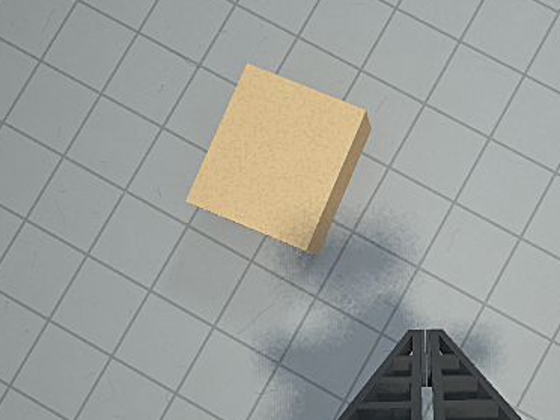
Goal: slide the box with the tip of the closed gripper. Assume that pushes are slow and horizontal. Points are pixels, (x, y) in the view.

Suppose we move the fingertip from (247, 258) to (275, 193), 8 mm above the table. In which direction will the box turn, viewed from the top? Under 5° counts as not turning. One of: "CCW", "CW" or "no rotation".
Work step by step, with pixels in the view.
In the view, it goes mostly up.
The center of mass is at (283, 163). Projected to the push's height, it's at (287, 166).
The push's line passes through the center of mass.
Pushing up, through the center of mass, slides it with almost no turn.
Answer: no rotation
